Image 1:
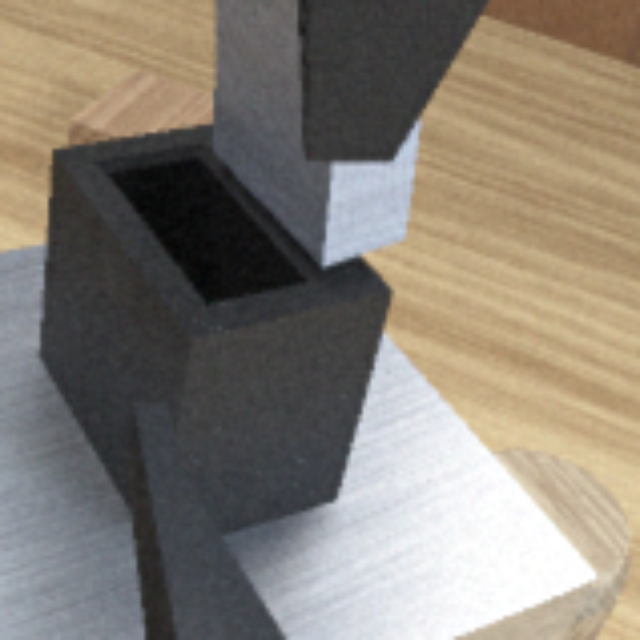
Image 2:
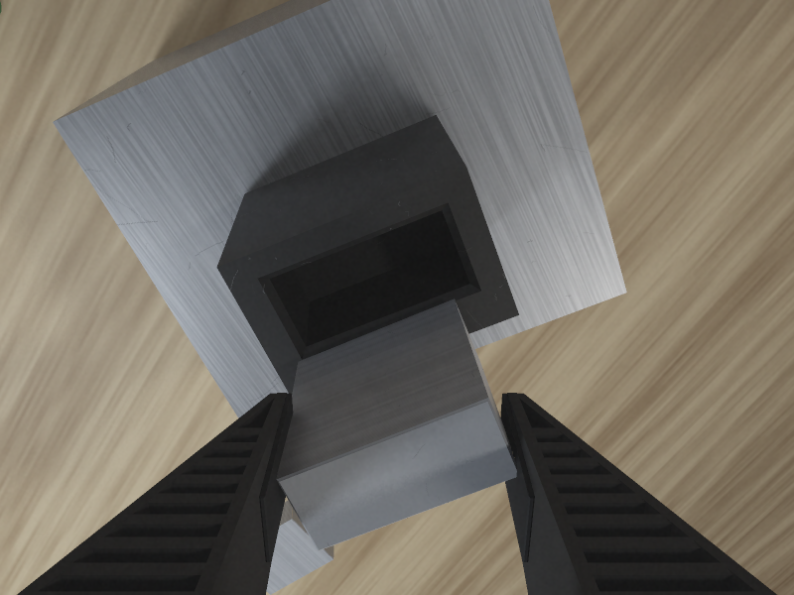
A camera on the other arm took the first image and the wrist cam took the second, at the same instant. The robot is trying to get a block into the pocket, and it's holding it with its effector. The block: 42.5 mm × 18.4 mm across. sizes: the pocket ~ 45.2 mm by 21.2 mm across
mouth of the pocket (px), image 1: (204, 216)
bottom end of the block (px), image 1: (305, 195)
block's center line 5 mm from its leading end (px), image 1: (306, 174)
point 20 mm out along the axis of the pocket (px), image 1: (217, 127)
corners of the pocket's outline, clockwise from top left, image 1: (107, 165), (200, 148), (310, 273), (209, 296)
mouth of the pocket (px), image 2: (371, 284)
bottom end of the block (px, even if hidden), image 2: (389, 360)
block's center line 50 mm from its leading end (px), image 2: (400, 477)
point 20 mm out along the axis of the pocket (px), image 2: (375, 323)
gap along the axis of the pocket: 3.2 mm
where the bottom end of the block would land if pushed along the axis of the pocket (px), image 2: (388, 353)
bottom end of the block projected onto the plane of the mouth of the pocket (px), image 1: (302, 208)
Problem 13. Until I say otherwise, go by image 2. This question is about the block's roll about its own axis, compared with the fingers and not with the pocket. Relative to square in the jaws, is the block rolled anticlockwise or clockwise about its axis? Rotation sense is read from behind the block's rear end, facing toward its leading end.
anticlockwise
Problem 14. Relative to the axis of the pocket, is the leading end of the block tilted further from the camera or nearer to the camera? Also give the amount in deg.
further, 5.6°
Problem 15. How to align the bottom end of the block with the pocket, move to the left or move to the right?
left
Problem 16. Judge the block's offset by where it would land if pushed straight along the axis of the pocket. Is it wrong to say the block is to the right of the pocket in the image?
No
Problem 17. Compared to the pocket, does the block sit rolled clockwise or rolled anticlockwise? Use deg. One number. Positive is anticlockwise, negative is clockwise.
0.8
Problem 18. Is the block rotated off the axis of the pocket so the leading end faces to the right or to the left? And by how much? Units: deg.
right, 1.0°
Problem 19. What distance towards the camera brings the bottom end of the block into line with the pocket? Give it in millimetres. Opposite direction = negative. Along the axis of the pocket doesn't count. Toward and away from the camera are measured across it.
20.3
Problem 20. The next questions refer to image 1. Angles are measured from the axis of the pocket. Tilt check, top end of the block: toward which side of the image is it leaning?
Left
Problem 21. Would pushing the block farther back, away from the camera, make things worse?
Yes
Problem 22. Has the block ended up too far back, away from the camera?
Yes
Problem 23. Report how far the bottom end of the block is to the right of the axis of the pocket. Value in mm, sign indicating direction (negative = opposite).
18.6
